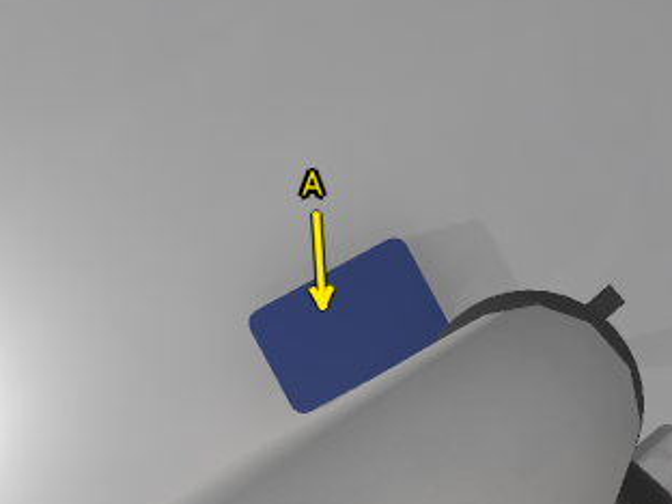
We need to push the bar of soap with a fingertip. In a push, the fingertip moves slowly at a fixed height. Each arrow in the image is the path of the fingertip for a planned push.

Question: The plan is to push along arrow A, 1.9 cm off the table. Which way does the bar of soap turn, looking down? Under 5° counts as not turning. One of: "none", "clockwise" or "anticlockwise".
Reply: anticlockwise

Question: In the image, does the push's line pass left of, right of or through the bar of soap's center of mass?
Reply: Left of it

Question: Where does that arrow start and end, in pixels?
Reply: From (316, 214) to (322, 306)
